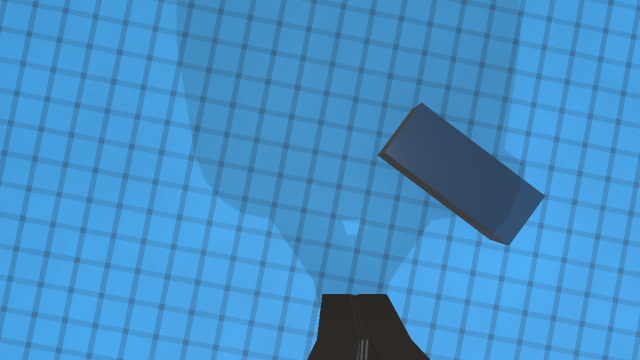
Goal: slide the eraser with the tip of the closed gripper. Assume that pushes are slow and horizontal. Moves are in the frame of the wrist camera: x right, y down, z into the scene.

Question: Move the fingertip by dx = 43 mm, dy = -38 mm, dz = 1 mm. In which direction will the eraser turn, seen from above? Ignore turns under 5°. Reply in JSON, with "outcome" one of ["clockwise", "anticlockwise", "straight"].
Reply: {"outcome": "anticlockwise"}

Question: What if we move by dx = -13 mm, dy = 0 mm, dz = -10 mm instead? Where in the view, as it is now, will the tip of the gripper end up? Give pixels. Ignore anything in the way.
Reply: (315, 325)

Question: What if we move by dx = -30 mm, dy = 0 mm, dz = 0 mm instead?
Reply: (267, 311)

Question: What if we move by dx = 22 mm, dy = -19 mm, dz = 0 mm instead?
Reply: (419, 255)

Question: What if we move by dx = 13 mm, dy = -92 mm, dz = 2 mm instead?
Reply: (392, 46)

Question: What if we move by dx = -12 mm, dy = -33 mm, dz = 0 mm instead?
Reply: (319, 214)
